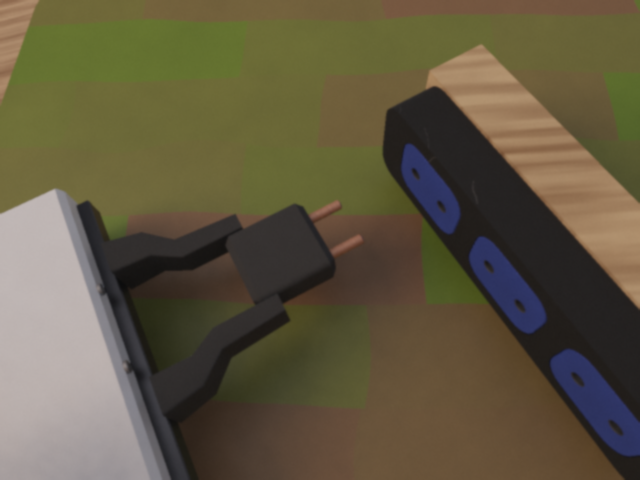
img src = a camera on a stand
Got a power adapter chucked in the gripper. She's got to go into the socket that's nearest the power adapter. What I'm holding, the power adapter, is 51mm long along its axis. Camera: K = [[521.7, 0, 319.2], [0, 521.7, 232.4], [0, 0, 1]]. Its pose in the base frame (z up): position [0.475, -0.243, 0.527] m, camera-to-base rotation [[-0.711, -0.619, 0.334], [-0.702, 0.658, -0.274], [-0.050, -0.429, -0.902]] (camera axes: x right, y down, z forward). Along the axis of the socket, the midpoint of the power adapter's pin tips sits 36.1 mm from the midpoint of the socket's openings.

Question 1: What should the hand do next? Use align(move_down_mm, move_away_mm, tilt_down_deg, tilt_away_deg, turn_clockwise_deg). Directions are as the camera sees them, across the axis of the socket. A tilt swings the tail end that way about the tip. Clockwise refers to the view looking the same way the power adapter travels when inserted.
align(4.3, -2.0, 1, -2, 2)

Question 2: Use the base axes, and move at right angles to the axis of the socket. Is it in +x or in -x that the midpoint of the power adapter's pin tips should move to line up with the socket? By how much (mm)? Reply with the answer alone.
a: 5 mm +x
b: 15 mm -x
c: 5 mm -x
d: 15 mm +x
c

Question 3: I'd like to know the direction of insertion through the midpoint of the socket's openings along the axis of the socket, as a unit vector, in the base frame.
[-0.26, -0.96, 0.00]

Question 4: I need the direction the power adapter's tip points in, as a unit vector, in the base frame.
[-0.30, -0.95, 0.03]
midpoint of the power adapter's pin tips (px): (351, 220)
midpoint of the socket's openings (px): (428, 190)
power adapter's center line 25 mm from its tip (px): (298, 247)
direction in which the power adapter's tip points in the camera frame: [0.88, -0.45, 0.14]
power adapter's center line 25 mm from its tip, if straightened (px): (299, 249)
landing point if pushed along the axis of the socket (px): (421, 182)
